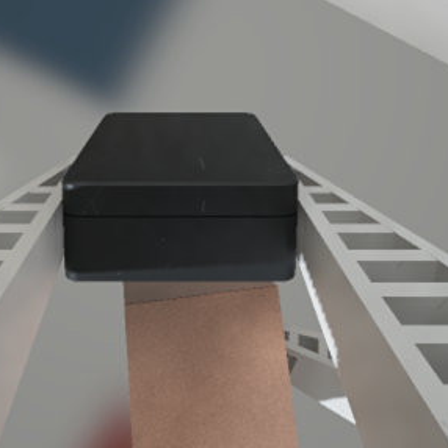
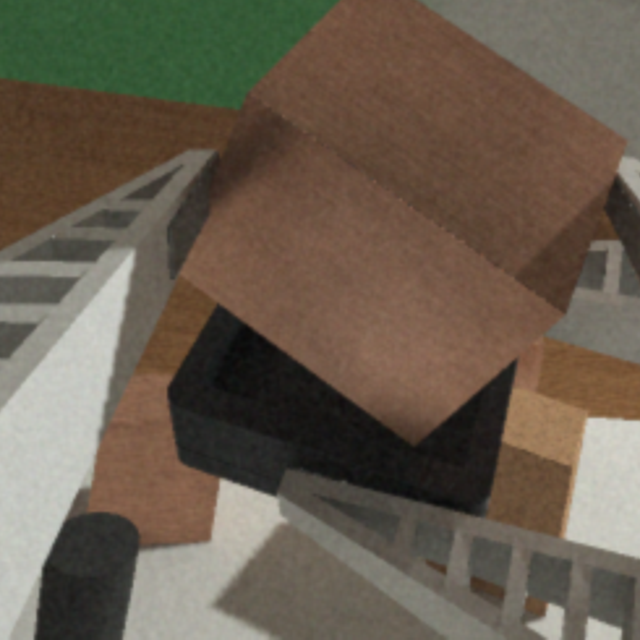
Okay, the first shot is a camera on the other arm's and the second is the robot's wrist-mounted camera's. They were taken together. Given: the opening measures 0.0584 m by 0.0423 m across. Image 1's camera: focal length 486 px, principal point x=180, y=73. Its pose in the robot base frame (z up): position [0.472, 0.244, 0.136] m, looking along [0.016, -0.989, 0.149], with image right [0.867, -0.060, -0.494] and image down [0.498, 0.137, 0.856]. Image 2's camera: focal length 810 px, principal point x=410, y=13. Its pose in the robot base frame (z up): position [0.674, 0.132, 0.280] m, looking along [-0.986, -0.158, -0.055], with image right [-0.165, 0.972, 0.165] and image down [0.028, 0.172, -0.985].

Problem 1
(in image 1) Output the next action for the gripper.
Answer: Swing the grasped piece's tail end 5° to the left and 21° further from the camera, pivoting on its leading end. Turn it 8° anticlockwise, as seen from its tail end. Move the grasped piece 2.3 mm to the left and 3.6 mm nearer to the camera. Then push it straight in.

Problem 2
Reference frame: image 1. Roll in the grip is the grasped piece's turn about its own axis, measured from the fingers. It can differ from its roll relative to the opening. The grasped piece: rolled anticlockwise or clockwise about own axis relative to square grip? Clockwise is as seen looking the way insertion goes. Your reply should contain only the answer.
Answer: clockwise
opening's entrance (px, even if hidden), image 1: x=180, y=216
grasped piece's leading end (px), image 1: x=187, y=275
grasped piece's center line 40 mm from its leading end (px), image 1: x=200, y=419
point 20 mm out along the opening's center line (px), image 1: x=180, y=277
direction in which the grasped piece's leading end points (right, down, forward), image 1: [-0.09, -0.97, 0.22]
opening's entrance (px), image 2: x=361, y=339
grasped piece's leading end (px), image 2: x=343, y=279
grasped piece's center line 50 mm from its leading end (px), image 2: x=435, y=147
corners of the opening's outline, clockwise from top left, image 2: x=281, y=238, x=504, y=300, x=464, y=469, x=199, y=382
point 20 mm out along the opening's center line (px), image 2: x=363, y=280
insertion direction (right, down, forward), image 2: [-0.06, 0.84, 0.54]
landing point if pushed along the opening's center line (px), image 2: x=342, y=343
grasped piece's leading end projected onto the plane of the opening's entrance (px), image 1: x=187, y=211
